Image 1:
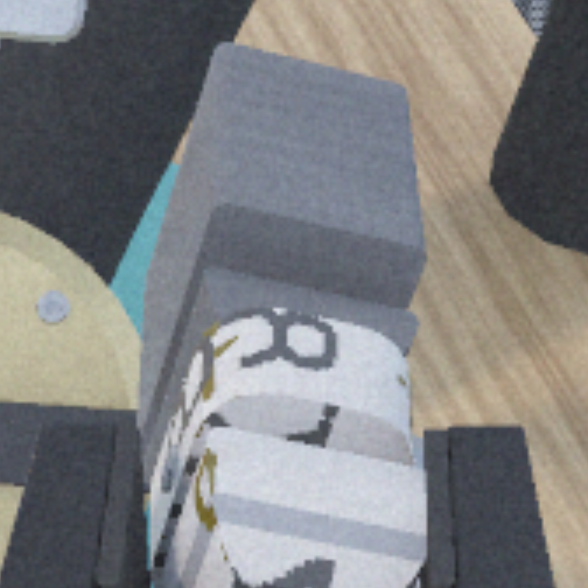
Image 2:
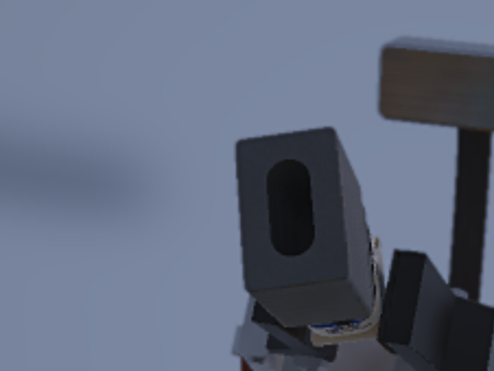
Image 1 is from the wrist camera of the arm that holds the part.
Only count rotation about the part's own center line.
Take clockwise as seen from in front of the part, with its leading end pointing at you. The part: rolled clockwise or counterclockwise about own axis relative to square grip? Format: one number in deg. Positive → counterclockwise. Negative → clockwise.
17
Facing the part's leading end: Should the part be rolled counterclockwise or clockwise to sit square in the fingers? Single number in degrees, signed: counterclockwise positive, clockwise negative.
-17
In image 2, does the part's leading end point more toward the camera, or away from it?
Toward
